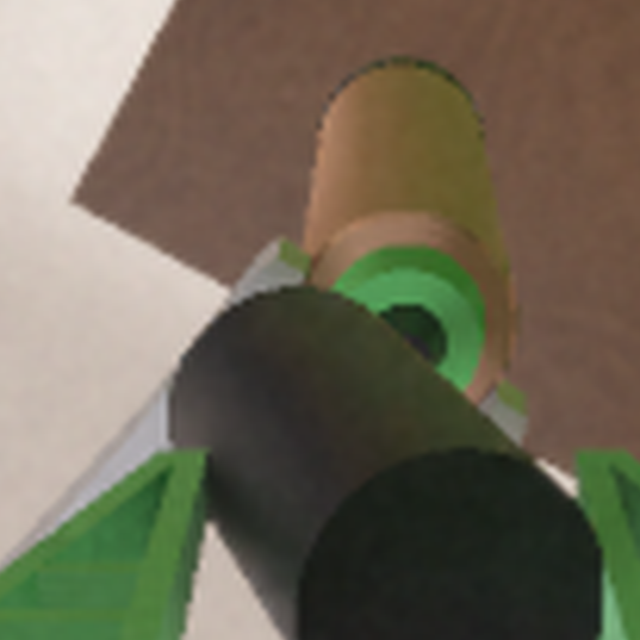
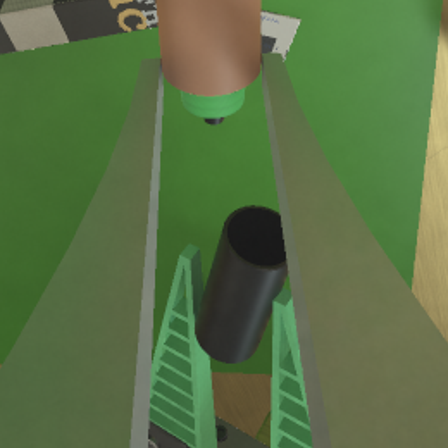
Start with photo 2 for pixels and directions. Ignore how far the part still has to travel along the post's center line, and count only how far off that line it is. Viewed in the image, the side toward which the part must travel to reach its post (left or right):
Left

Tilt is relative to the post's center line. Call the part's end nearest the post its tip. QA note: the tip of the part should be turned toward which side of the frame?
Left

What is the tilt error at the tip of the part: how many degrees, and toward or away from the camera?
7.2° toward the camera
